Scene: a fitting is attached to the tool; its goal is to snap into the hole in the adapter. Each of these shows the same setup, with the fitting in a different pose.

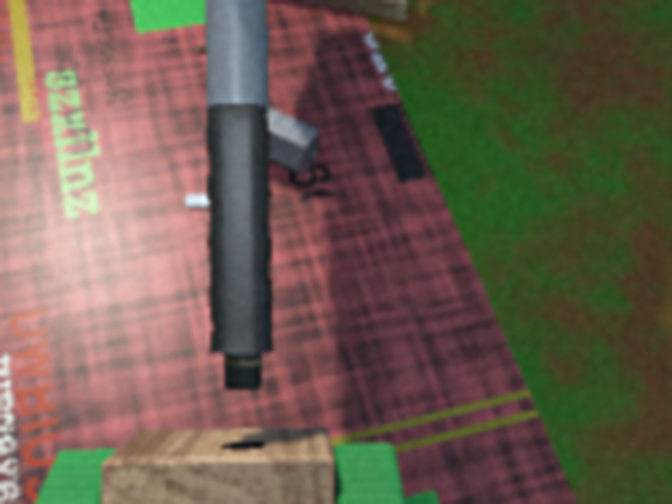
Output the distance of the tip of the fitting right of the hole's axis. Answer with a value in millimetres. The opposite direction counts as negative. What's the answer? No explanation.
0

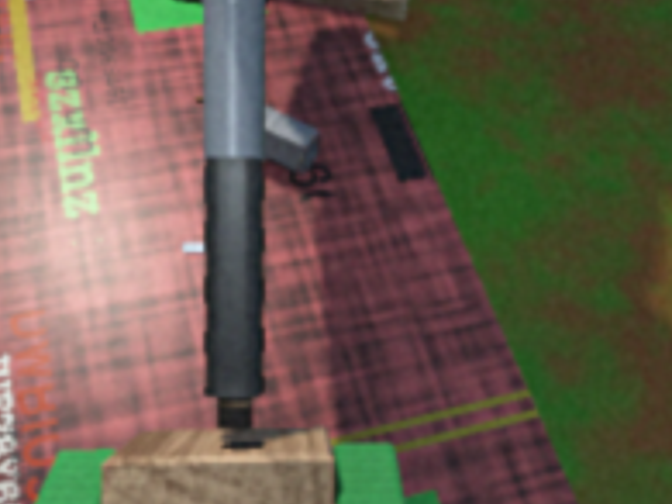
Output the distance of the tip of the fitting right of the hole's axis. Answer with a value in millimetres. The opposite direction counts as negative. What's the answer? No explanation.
-1

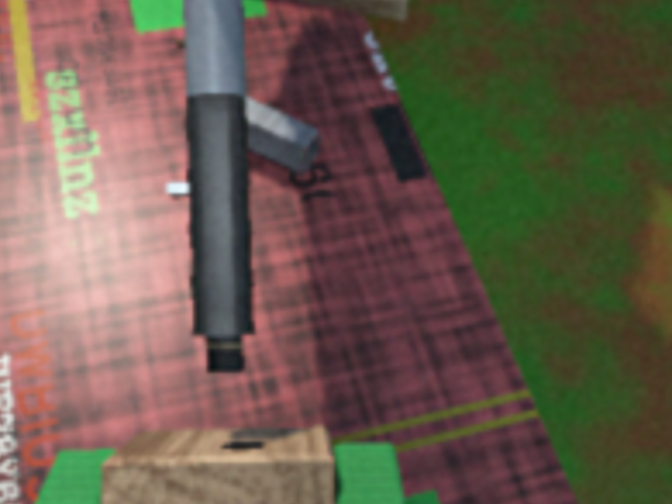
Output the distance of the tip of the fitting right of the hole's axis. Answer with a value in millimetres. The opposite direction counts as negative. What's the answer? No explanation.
-2

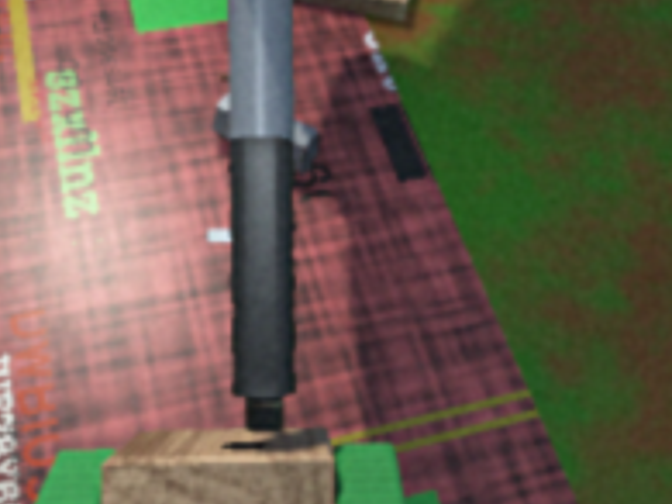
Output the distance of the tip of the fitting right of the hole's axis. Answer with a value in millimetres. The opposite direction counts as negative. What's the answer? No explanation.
3
